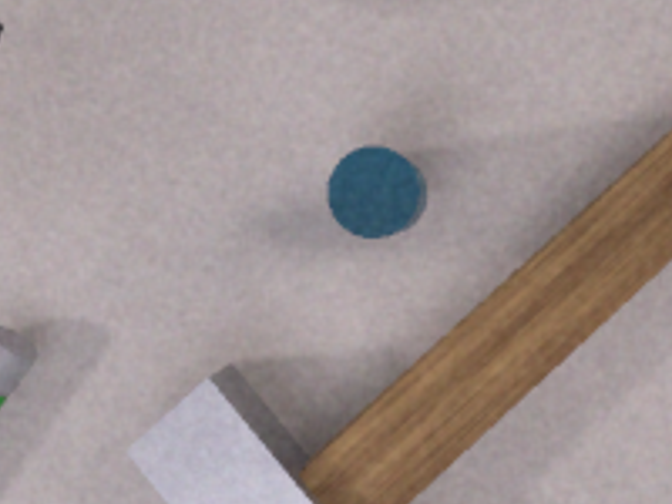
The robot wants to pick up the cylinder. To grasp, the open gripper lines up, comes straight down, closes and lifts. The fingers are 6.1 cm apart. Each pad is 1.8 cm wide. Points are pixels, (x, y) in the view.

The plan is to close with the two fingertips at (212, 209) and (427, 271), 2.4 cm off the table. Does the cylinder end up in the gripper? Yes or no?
No
